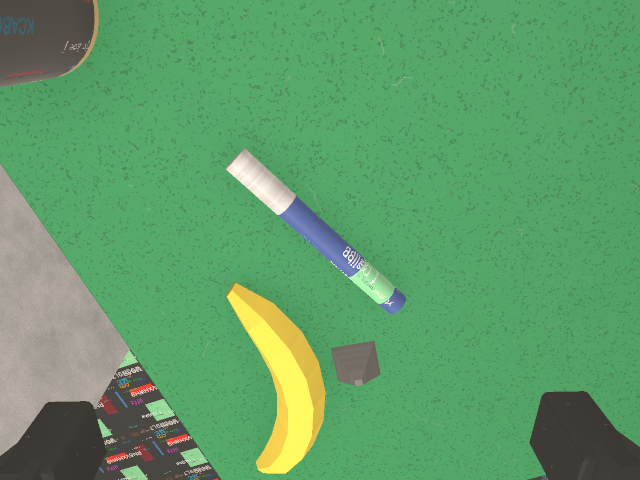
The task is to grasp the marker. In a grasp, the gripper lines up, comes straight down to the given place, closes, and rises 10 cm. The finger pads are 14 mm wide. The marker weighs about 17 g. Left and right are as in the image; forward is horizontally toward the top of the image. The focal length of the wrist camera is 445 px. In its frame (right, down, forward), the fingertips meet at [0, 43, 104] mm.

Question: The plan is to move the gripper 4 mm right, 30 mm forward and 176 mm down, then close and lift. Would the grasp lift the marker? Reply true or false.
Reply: false
